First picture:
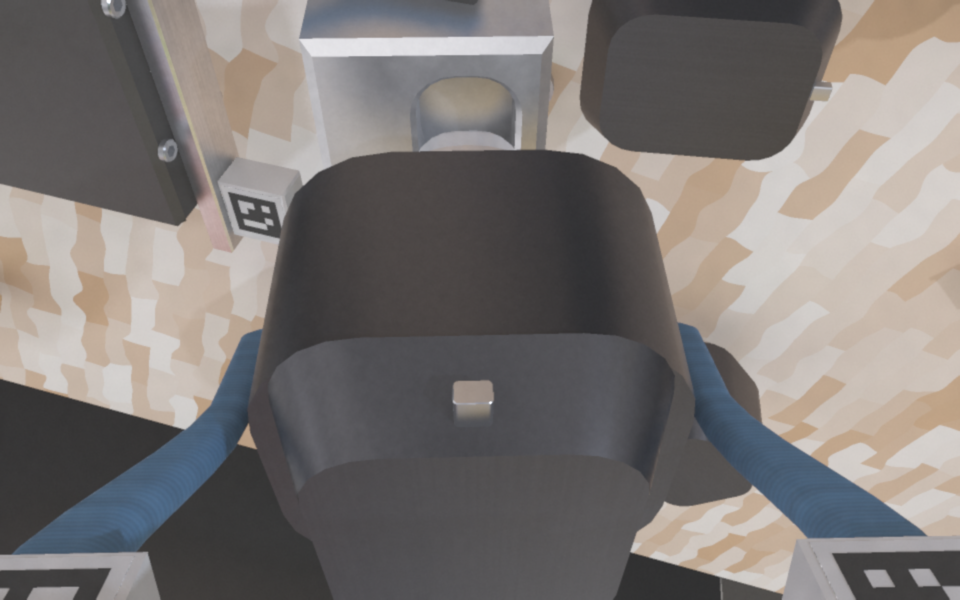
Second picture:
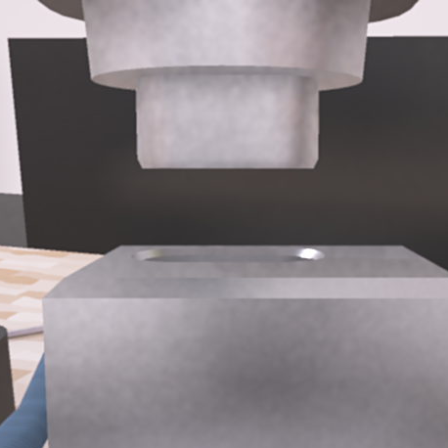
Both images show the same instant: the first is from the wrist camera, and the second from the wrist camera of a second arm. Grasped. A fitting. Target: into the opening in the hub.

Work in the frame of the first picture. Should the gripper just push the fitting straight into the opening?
Yes. It's lined up and straight, so push it straight in.

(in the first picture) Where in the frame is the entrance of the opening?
x=466, y=141

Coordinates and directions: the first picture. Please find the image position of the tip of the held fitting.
x=467, y=187

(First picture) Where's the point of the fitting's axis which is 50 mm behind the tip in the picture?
x=473, y=452

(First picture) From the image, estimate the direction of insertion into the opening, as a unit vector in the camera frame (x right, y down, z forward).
[-0.03, -0.76, 0.65]

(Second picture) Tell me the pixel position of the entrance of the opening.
x=228, y=254

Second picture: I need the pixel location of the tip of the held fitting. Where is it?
x=228, y=168

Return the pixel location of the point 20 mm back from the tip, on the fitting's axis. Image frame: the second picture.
x=227, y=18

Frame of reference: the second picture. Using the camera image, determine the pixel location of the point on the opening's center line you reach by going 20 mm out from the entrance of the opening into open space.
x=227, y=109

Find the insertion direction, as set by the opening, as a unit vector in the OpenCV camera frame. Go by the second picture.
[0.00, 0.99, 0.15]

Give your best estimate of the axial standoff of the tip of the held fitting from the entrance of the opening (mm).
12.1 mm

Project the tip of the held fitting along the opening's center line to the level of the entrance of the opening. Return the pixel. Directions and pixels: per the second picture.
x=228, y=254

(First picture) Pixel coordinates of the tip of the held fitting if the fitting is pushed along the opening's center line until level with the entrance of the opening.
x=466, y=141

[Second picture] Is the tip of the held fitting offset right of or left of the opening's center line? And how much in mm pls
0.0 mm
